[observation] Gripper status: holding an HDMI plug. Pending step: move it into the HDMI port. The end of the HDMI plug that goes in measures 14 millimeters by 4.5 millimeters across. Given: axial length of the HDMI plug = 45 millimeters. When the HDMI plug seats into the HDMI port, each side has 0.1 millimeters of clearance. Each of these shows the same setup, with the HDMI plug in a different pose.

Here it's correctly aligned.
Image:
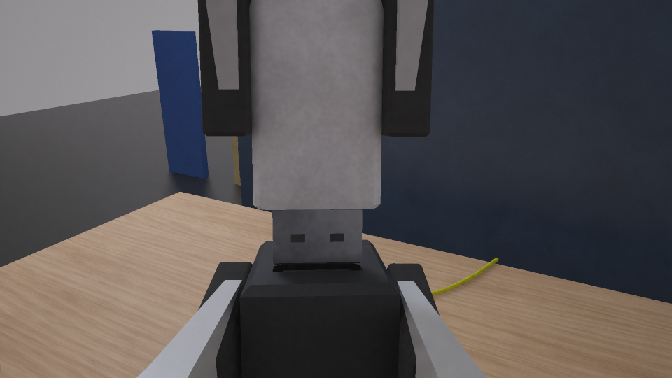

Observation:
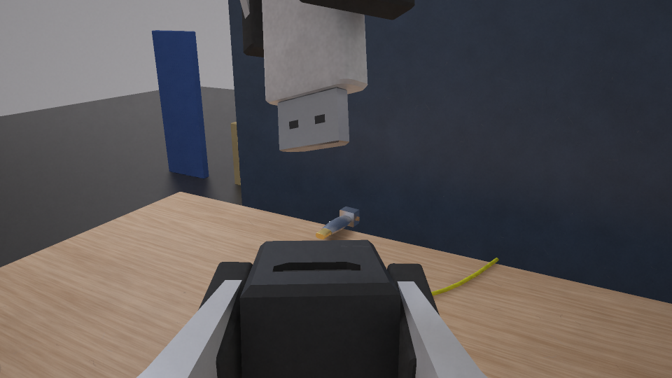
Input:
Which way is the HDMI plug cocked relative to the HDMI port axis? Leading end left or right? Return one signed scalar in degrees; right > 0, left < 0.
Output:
2
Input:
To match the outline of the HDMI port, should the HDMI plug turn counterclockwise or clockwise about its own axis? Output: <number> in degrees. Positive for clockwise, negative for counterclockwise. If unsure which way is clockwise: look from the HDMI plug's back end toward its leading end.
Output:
-43
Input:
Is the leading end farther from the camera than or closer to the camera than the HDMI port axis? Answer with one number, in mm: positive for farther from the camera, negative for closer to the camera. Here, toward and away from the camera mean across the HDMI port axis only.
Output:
7.6
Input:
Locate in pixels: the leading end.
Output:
[316, 147]
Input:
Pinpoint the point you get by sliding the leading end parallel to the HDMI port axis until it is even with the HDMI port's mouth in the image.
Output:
[316, 253]
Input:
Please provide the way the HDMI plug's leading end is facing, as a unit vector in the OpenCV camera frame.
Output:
[0.04, 1.00, -0.04]
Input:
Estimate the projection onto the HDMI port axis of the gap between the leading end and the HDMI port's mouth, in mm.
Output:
19.0

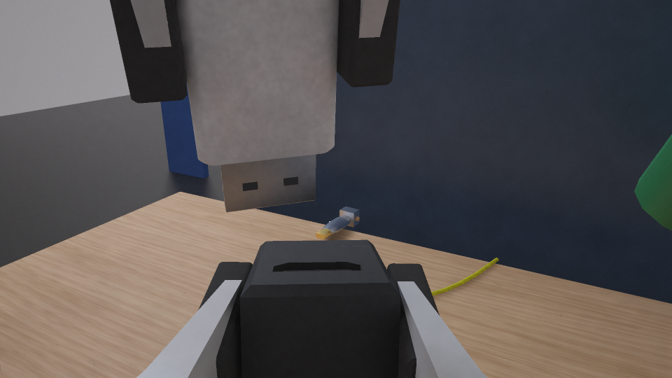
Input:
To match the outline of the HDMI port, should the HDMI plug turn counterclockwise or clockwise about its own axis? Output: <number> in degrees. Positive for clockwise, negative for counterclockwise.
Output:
14
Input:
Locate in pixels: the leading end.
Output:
[269, 199]
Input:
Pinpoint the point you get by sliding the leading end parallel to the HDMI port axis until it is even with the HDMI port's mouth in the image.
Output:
[270, 266]
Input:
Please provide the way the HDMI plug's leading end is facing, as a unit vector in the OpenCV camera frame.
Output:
[-0.03, 0.85, 0.53]
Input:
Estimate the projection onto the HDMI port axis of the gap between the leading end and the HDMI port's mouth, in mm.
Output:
11.1

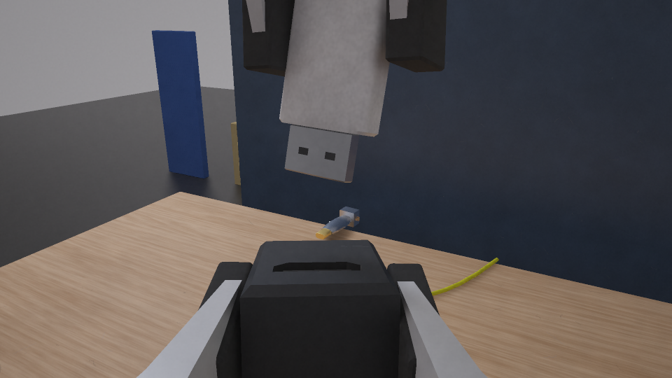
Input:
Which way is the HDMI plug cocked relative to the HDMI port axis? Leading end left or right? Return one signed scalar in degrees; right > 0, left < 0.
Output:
-8
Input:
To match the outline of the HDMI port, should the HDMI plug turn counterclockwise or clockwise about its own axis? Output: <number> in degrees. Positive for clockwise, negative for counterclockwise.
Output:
-36
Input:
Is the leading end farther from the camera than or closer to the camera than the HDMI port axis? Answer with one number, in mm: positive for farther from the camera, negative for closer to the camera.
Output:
15.6
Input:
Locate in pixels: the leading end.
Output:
[319, 175]
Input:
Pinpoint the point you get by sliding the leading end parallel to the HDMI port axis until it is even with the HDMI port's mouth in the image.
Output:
[320, 242]
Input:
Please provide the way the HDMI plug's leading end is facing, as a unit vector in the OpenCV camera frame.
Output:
[-0.15, 0.98, 0.14]
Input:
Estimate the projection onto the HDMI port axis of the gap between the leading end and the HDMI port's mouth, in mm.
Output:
13.2

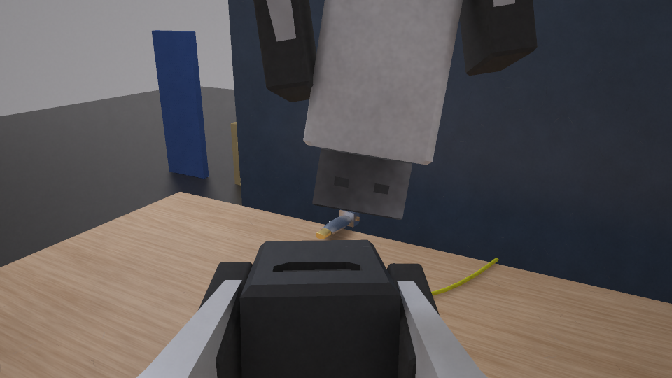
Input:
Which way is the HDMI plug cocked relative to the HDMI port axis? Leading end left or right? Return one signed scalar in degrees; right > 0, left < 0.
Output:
-9
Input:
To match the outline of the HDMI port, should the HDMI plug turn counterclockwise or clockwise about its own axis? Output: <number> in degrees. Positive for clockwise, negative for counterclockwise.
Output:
-8
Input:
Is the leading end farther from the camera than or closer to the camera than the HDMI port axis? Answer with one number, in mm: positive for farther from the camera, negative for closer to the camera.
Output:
-1.1
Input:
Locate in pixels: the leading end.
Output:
[357, 210]
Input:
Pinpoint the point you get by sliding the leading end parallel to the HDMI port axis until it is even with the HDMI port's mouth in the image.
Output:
[356, 268]
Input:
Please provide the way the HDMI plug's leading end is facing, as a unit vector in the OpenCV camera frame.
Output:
[-0.16, 0.98, 0.12]
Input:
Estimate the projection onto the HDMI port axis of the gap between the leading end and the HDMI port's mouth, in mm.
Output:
9.5

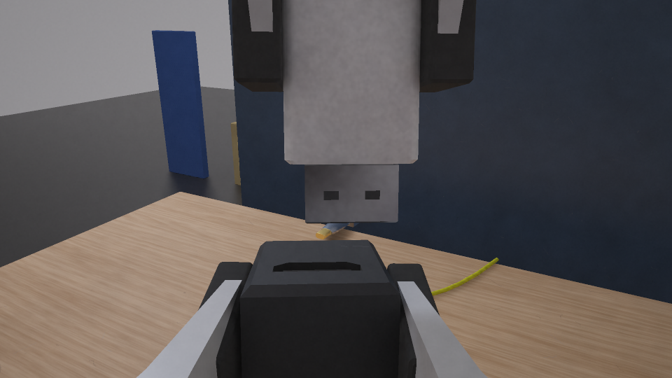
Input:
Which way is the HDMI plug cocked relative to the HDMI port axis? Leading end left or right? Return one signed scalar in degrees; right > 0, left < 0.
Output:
0
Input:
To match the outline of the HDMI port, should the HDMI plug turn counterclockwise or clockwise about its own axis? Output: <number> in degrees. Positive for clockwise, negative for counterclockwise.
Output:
0
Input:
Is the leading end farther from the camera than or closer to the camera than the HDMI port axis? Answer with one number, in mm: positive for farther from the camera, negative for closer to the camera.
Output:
-2.7
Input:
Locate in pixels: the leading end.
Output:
[350, 220]
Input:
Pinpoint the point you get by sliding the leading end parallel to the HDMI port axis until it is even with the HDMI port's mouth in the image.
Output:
[350, 271]
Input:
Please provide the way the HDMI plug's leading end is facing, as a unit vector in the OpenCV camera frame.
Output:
[0.00, 0.99, 0.13]
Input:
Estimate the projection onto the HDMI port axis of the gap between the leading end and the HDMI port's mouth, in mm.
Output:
8.3

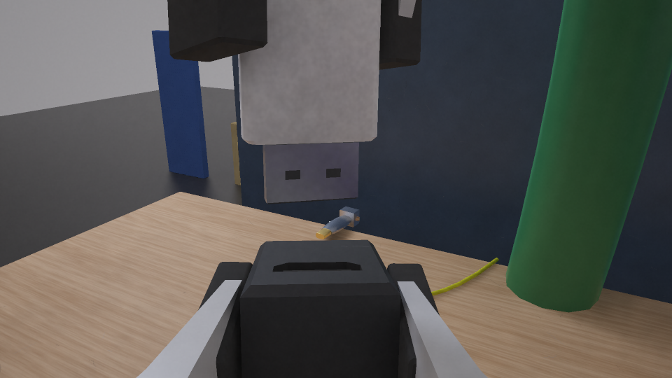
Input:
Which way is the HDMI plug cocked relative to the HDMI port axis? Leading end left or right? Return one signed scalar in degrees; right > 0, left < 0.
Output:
0
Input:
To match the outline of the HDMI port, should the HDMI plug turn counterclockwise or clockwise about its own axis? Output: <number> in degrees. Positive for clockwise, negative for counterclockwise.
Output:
12
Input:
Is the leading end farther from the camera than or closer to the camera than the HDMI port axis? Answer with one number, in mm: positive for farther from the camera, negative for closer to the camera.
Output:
-2.5
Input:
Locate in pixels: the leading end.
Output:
[310, 198]
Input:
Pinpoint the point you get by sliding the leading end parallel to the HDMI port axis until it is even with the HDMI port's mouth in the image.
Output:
[310, 271]
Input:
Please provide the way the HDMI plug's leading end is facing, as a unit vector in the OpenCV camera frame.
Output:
[-0.01, 0.97, 0.24]
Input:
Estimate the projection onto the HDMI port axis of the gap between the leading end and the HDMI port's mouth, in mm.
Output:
11.7

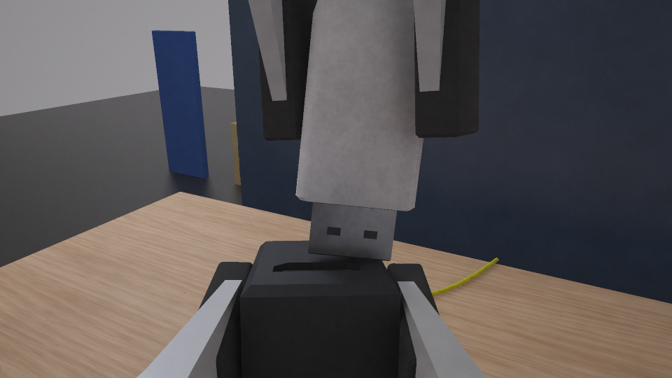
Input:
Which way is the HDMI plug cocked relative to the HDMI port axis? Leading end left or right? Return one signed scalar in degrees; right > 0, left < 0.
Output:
-6
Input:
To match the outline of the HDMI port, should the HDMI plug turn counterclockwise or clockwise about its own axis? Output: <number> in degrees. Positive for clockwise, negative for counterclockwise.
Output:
-2
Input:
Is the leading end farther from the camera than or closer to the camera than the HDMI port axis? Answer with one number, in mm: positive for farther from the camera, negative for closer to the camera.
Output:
4.4
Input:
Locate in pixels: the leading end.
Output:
[348, 254]
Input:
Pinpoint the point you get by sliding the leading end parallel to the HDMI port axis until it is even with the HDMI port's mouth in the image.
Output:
[348, 258]
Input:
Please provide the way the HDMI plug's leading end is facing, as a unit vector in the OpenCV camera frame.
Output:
[-0.11, 0.99, 0.13]
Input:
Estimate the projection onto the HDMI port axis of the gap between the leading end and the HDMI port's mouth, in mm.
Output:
0.8
